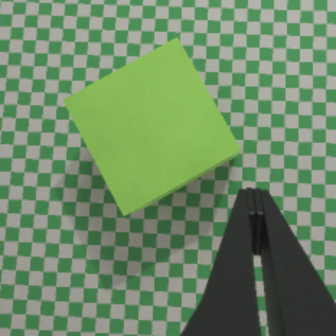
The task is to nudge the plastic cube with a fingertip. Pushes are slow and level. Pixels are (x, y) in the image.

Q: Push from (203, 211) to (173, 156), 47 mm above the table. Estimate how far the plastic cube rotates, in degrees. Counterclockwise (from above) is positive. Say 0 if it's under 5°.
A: 0
